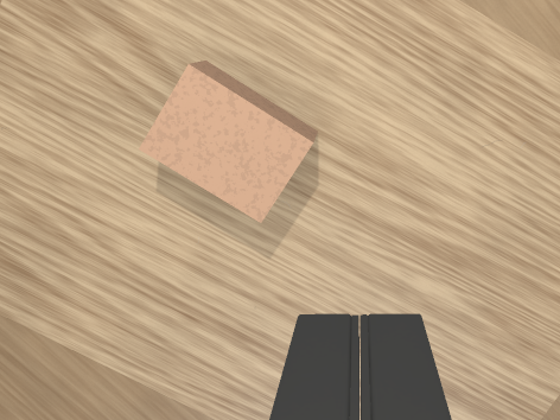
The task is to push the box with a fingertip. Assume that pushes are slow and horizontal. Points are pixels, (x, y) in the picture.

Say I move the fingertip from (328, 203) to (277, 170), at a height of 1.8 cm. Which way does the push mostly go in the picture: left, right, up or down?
left

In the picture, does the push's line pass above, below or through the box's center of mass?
Through it

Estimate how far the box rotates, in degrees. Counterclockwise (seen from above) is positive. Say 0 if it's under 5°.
0
